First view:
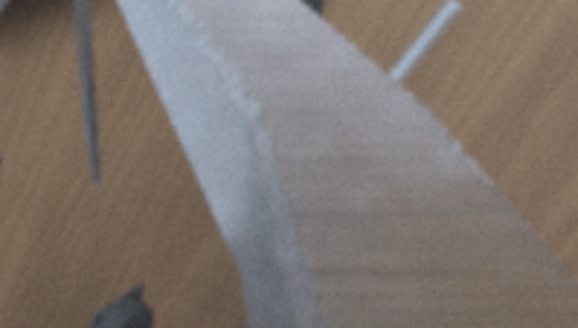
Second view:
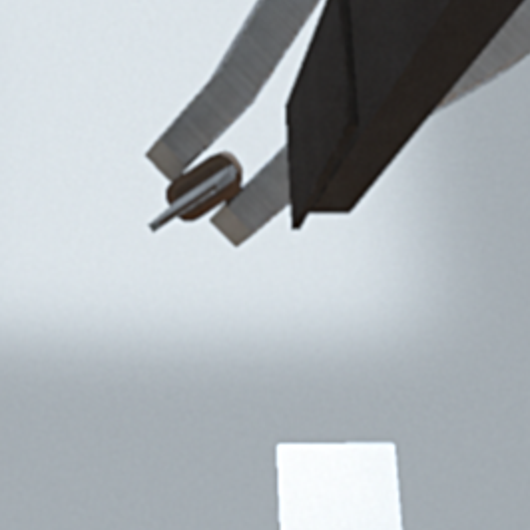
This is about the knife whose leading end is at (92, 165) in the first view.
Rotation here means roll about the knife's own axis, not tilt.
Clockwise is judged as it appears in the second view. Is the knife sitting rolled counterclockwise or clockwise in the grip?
Clockwise
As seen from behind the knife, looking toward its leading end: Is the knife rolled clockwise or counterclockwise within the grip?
Counterclockwise
